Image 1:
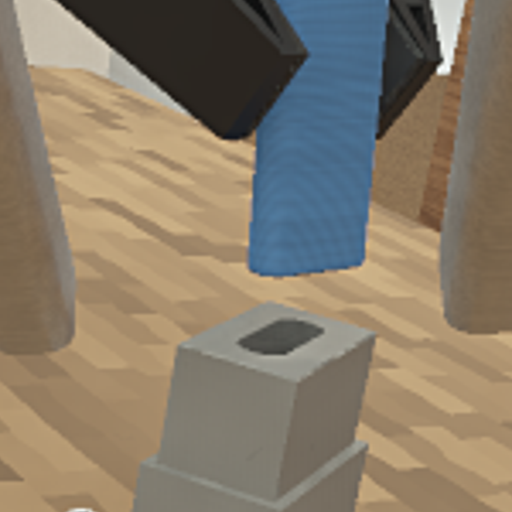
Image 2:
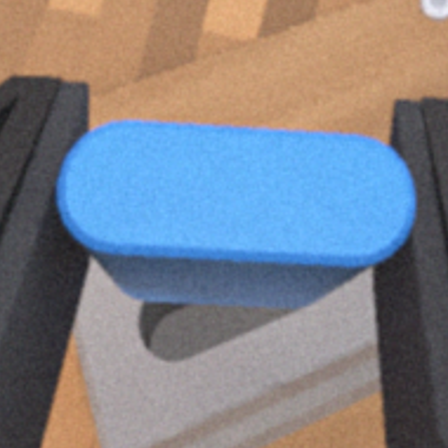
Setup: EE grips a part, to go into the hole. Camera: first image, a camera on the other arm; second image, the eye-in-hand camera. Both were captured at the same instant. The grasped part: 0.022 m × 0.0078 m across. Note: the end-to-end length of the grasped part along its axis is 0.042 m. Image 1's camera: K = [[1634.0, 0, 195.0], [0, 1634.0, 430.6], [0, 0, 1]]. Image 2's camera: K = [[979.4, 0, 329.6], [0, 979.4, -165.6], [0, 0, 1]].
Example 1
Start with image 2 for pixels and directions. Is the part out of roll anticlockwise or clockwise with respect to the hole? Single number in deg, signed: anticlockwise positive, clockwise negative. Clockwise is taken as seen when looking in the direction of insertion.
-24
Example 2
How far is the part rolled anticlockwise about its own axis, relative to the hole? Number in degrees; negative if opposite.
-24
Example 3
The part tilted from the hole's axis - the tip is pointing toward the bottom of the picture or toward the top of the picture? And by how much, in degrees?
6° up
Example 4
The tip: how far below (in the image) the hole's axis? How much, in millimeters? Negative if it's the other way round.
-0.7
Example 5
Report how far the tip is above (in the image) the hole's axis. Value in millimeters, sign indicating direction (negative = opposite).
0.7
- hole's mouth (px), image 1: [281, 336]
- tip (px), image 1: [306, 268]
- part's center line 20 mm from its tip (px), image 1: [317, 137]
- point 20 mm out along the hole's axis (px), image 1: [305, 212]
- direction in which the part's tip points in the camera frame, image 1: [-0.06, 0.95, 0.31]
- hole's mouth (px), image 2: [240, 291]
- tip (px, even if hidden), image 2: [223, 261]
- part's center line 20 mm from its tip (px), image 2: [229, 235]
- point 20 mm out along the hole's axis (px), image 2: [242, 248]
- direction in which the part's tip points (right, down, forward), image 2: [-0.12, 0.48, 0.87]
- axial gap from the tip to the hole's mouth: 11.3 mm
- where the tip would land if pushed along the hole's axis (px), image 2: [224, 284]
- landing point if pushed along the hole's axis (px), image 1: [292, 337]
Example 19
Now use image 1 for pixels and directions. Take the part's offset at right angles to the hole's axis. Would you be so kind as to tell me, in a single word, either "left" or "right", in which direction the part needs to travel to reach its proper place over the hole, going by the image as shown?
left
